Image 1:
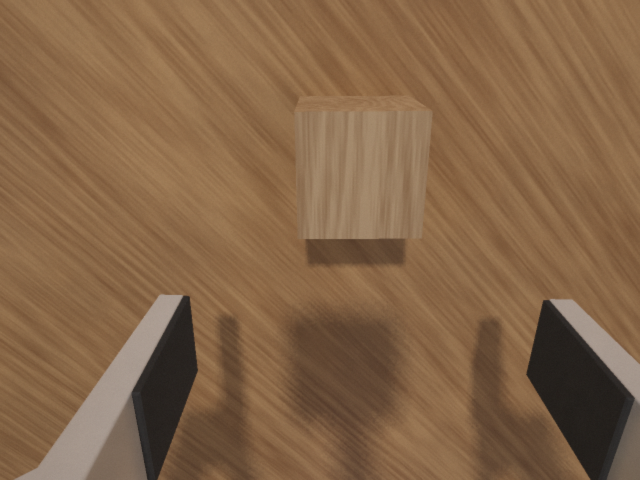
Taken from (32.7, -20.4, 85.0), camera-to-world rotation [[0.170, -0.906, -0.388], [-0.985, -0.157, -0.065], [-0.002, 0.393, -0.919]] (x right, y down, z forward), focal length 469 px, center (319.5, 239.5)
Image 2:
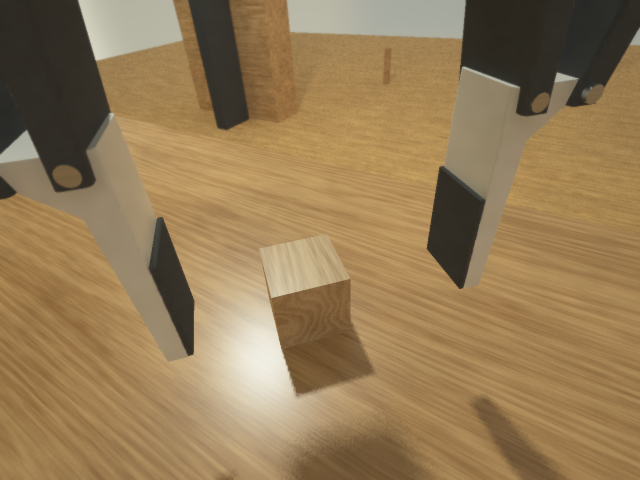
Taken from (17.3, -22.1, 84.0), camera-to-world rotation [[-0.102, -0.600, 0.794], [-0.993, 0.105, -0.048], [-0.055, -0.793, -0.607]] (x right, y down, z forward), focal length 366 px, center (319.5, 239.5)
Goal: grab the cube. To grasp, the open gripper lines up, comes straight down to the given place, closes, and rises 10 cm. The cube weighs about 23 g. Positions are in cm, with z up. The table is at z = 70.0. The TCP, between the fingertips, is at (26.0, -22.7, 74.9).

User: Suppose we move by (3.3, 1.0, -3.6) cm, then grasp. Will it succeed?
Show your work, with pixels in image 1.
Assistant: Open fingertips: (198, 168) and (490, 171)
Their height above the table: 1.3 cm
Way in: clear.
The fingers overlap it by 2.0 cm from their tips.
Width at the pads: 3.3 cm
Once gripped, the pads press on it head-on.
Weight: about 23 g
Center of mass: (356, 162), 0.3 cm horizontally from the middle of where it's gripped
The pads can hold that.
Answer: Yes.
